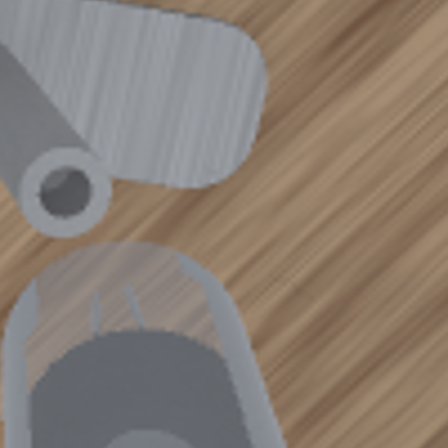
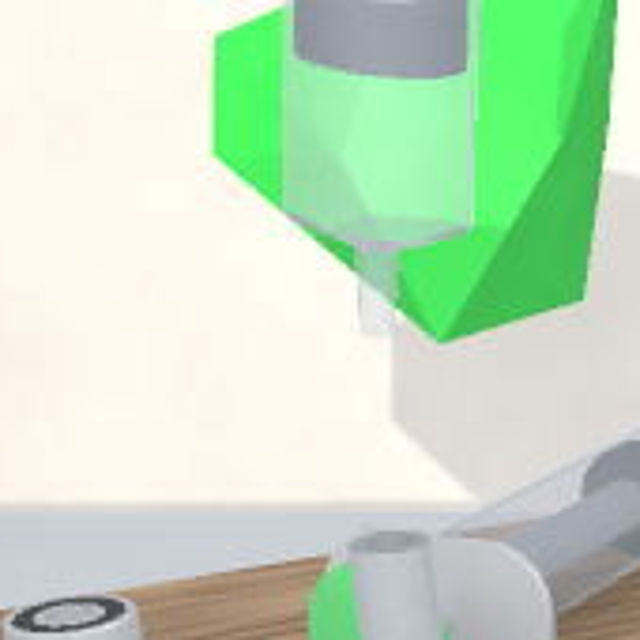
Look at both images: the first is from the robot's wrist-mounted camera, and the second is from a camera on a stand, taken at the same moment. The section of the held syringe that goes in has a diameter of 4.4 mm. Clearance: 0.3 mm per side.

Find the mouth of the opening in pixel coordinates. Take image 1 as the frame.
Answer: (65, 192)

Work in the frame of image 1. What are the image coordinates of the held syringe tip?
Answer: (113, 301)

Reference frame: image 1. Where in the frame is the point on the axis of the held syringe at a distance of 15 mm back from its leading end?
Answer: (127, 373)

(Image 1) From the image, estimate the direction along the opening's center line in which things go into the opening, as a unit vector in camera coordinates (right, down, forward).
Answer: [-0.17, -0.22, 0.96]

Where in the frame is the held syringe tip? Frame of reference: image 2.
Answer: (376, 333)

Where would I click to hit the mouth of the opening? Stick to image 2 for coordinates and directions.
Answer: (388, 542)

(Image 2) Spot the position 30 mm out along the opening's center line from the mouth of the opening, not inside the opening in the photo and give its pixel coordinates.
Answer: (347, 254)

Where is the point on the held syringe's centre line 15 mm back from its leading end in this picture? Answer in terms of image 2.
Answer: (378, 185)

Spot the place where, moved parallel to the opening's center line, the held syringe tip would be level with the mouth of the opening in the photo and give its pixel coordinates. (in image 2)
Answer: (404, 534)

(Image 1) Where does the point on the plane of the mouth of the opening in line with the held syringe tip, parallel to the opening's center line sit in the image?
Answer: (59, 221)

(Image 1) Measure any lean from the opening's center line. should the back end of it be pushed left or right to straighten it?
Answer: right

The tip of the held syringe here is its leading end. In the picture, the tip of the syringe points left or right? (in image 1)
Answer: right

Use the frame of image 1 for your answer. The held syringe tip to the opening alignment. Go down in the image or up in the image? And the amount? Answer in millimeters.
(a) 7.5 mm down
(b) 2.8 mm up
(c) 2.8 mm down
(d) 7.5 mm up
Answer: b

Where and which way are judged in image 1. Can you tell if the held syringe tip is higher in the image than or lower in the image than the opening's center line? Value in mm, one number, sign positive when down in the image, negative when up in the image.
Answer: 2.8
